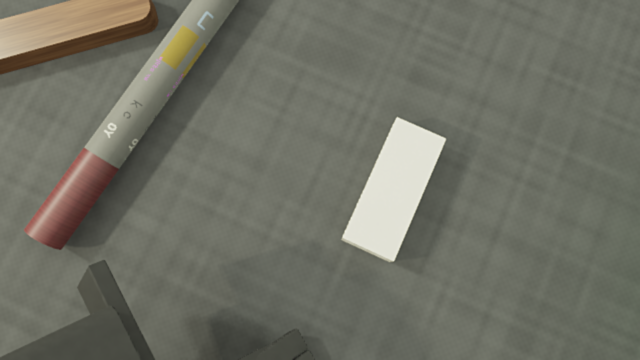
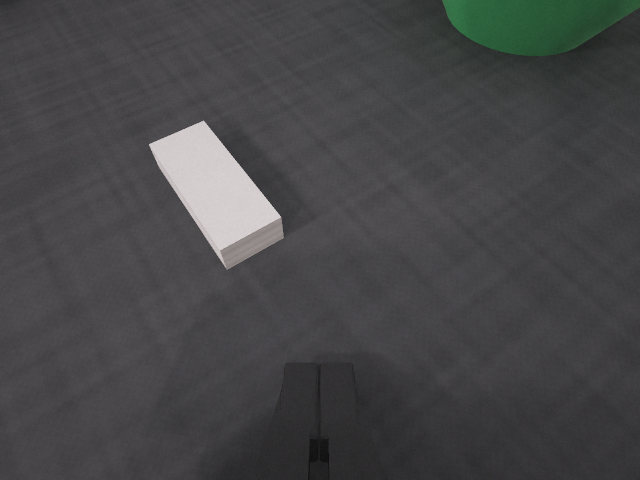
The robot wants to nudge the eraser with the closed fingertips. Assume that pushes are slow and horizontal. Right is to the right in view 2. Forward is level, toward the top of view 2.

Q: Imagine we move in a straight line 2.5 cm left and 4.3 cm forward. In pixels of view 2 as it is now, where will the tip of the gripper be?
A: [243, 241]

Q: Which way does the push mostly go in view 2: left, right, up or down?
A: up

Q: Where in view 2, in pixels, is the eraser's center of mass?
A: [214, 189]

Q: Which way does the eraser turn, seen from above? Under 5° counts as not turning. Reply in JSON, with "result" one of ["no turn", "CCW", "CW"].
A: {"result": "no turn"}

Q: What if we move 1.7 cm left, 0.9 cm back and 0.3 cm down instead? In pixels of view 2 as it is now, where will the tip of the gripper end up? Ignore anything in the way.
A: [255, 410]

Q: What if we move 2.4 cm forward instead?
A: [319, 292]
